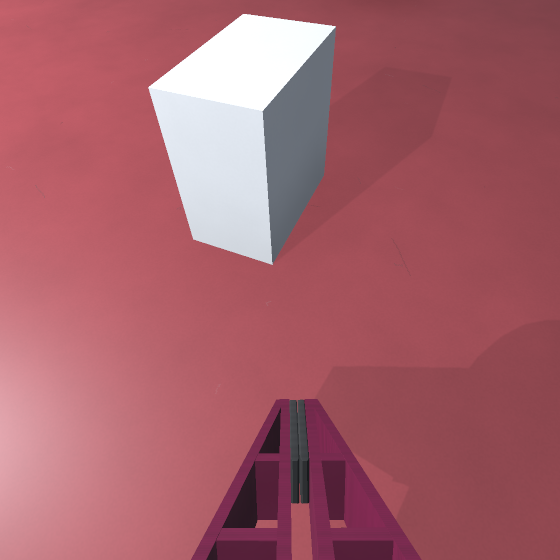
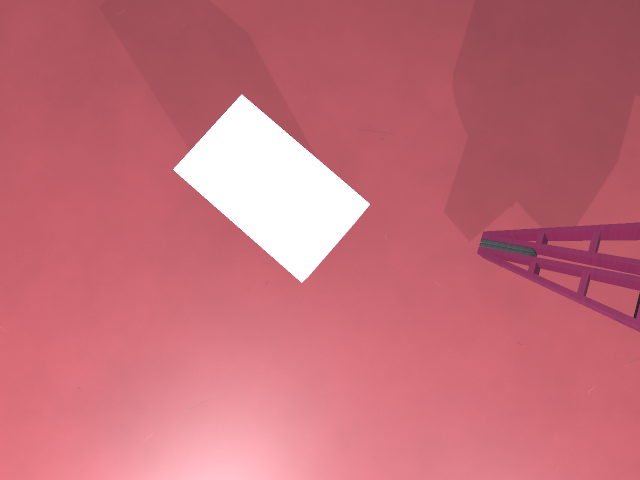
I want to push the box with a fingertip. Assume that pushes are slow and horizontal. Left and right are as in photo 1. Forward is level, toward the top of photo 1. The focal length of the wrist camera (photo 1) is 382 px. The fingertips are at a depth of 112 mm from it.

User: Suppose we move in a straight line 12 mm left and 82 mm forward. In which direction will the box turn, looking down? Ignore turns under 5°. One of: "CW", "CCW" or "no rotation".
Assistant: no rotation

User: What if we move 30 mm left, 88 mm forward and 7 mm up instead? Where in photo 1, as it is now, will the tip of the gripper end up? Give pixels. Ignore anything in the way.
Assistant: (220, 201)

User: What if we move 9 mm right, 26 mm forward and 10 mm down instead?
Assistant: (319, 352)
